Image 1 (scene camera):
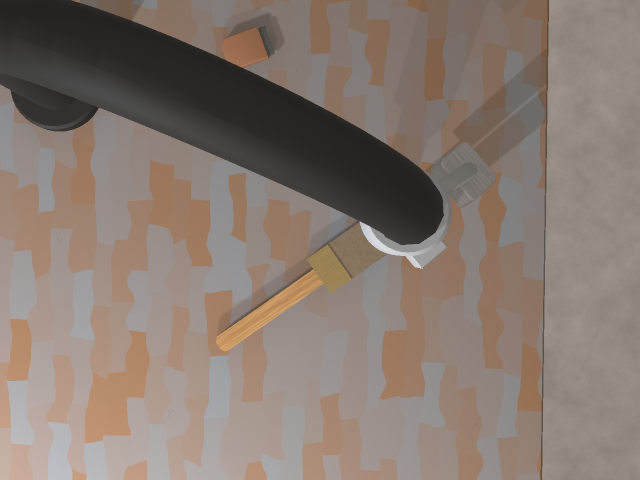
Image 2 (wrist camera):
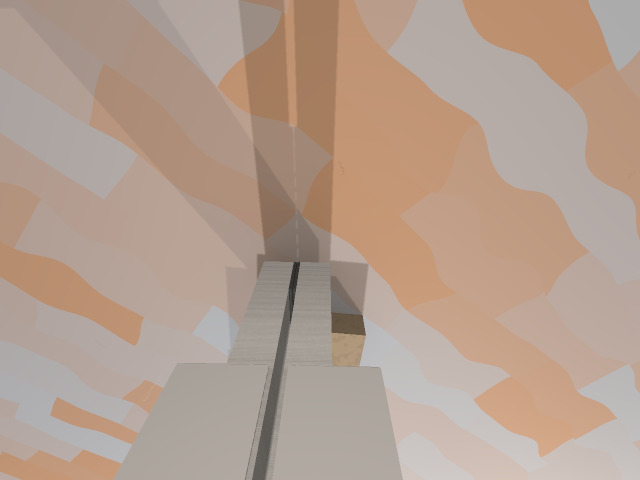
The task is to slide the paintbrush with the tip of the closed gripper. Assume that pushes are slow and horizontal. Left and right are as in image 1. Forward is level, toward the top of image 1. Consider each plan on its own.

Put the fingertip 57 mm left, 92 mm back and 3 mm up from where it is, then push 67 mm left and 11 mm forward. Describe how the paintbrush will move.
It slides, and turns clockwise by about 20° (seen from above).

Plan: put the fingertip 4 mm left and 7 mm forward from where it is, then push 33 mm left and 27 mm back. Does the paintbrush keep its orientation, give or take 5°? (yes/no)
yes
